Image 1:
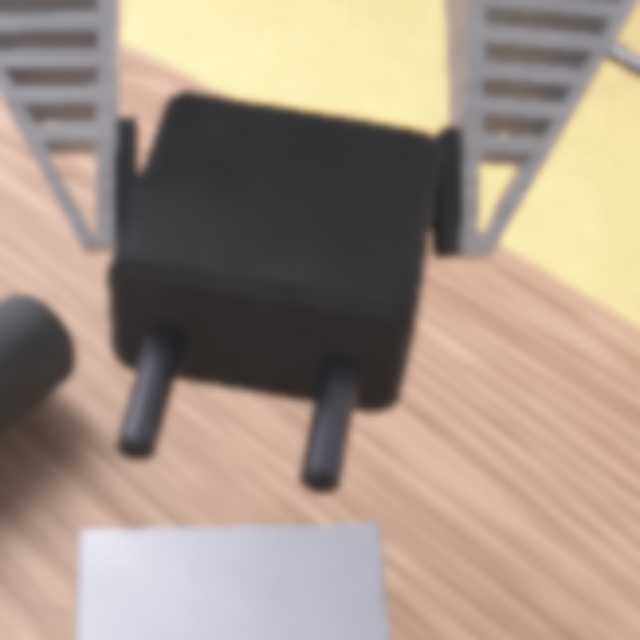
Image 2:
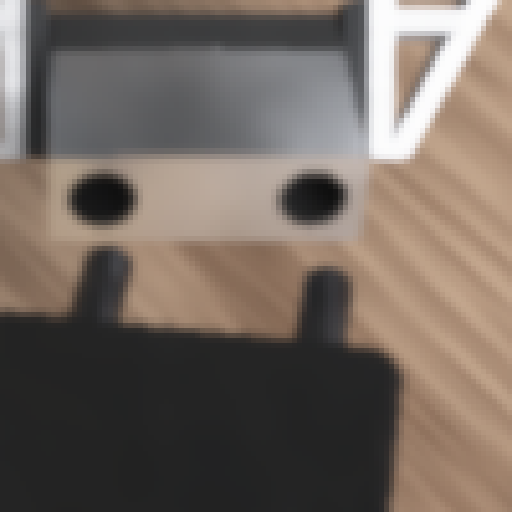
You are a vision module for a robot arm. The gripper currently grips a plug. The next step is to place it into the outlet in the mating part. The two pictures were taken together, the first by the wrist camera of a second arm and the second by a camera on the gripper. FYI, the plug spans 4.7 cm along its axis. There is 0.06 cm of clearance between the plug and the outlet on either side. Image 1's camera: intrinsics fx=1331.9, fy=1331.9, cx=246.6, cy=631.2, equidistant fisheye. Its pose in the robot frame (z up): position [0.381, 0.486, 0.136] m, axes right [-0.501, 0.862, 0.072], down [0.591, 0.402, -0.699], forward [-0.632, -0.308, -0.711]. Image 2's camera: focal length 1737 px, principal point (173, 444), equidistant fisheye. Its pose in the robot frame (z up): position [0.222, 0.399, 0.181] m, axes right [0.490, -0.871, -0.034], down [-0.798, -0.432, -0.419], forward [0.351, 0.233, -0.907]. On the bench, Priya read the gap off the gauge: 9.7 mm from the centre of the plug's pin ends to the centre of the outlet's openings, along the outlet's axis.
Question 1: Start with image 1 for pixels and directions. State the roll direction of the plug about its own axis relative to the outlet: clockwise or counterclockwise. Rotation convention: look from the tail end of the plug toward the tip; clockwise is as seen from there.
Counterclockwise
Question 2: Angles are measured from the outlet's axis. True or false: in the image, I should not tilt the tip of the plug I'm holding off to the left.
True
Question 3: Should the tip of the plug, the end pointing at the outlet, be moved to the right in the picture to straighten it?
Yes
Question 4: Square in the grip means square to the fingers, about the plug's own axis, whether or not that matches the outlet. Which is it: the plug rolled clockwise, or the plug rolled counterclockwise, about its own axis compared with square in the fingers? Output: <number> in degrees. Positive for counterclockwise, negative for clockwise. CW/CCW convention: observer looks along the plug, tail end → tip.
0
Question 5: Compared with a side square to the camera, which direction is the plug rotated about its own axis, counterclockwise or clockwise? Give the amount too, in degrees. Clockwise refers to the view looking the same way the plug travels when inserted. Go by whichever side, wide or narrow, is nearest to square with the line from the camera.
6° clockwise
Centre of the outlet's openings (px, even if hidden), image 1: (231, 552)
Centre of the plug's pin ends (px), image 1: (226, 468)
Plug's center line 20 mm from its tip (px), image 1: (261, 320)
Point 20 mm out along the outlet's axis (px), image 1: (227, 386)
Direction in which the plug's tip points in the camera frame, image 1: [-0.18, 0.87, -0.45]
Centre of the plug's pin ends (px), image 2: (218, 270)
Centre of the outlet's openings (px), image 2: (208, 199)
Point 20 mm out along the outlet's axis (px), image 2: (223, 352)
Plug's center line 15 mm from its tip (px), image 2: (192, 393)
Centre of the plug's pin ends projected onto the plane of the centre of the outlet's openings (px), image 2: (211, 199)
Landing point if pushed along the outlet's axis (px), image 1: (227, 552)
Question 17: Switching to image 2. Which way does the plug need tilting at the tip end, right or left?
Left
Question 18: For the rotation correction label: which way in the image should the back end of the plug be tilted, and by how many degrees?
Right, 12°
